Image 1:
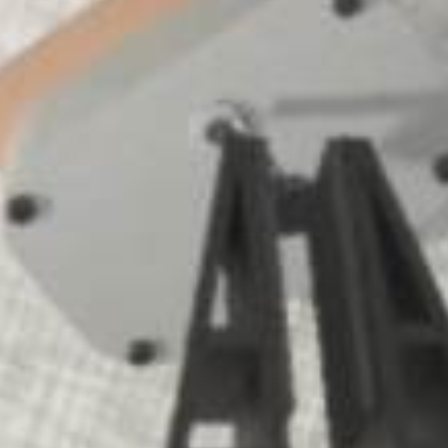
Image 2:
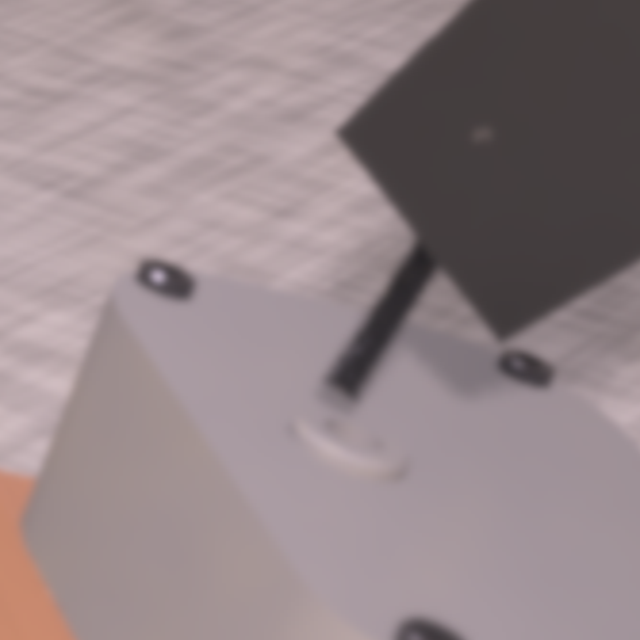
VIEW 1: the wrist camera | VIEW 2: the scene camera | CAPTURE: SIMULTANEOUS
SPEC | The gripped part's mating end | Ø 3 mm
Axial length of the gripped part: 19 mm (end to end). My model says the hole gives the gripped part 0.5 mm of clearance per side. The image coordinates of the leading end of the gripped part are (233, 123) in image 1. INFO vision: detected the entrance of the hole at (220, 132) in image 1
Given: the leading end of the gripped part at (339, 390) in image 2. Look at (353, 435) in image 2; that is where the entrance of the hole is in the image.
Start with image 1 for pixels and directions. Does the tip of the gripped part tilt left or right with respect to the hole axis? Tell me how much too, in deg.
left, 12 deg
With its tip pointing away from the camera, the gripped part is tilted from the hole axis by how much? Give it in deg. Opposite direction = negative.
-13
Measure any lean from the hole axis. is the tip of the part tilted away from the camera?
no
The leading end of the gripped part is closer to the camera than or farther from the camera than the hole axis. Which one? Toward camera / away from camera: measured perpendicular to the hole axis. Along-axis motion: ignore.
closer
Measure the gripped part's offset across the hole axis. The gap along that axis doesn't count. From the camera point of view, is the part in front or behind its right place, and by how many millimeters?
In front, 2 mm
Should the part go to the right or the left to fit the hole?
It should go to the left.
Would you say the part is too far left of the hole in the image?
No
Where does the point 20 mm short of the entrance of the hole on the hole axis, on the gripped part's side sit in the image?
(241, 208)
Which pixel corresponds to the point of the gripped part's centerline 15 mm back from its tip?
(281, 191)
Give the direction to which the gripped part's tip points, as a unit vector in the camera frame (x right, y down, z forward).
[-0.26, -0.59, 0.76]
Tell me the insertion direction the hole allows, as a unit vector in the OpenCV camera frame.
[0.00, -0.49, 0.87]
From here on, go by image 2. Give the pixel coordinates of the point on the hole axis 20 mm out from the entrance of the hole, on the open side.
(477, 146)
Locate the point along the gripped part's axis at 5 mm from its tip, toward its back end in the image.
(382, 324)
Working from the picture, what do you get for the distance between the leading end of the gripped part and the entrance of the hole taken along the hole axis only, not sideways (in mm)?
2 mm
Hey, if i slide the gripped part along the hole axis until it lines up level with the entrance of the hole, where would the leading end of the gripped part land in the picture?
(328, 415)
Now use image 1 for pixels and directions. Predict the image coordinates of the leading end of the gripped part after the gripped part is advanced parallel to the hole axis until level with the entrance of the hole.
(232, 117)
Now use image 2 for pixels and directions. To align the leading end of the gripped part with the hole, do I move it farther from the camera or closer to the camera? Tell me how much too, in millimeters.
closer, 2 mm
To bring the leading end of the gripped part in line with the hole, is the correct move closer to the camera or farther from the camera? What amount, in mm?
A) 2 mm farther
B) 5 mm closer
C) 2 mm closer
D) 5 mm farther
C
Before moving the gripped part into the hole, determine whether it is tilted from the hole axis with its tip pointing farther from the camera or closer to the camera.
closer
